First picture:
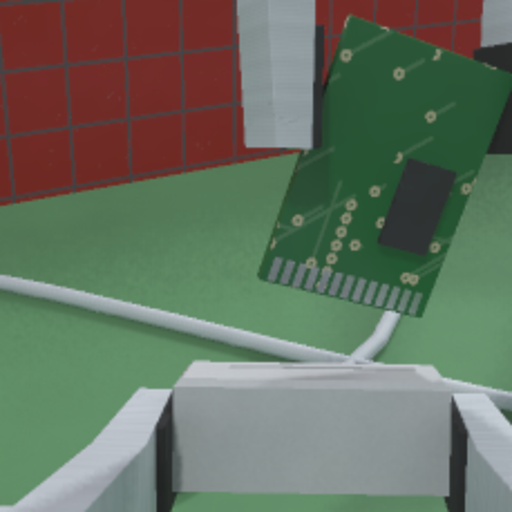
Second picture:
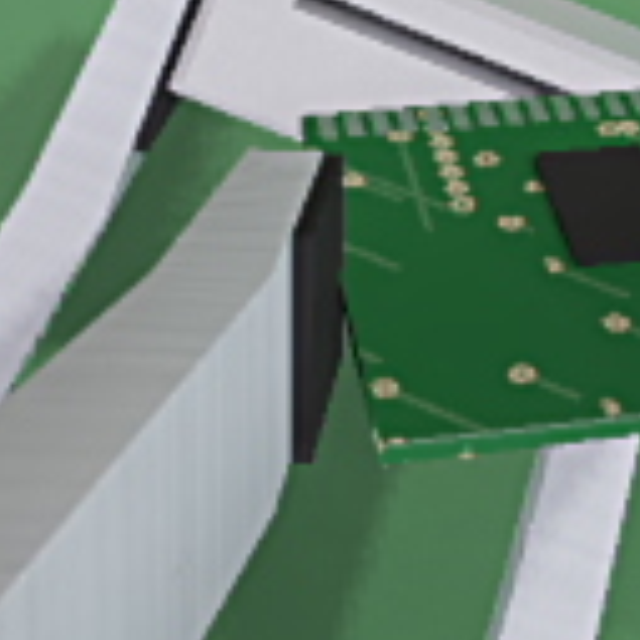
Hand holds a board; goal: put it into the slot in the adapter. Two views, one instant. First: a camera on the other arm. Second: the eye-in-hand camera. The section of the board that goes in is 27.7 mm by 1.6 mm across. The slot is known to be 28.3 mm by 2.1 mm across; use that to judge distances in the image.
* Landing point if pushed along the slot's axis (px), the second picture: [486, 77]
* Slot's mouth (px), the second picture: [458, 60]
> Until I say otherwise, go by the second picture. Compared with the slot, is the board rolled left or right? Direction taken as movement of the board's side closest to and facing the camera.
Left
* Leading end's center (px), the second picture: [481, 108]
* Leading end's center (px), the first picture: [341, 298]
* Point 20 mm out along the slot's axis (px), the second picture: [444, 120]
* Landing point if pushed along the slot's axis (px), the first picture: [340, 368]
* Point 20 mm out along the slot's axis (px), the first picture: [324, 236]
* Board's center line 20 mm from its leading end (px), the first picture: [387, 174]
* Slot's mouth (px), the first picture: [322, 367]
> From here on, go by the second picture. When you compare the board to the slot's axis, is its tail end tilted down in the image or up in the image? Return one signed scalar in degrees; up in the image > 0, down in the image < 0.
-16
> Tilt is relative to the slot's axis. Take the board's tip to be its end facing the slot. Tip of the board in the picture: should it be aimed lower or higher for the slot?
lower
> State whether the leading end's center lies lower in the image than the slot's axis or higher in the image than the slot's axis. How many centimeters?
0.1 cm lower
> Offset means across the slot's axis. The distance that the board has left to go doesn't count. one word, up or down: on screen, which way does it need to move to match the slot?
up
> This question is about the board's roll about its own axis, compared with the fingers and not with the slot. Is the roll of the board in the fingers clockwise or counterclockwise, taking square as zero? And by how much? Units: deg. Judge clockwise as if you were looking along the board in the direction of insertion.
1° clockwise
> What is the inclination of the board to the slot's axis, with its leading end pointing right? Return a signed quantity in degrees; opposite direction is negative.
-13
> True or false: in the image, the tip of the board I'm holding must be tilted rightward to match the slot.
True
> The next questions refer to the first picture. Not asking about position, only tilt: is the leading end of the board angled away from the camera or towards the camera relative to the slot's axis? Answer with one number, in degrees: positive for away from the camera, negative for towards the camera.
10
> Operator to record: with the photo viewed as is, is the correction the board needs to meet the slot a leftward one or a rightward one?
Leftward
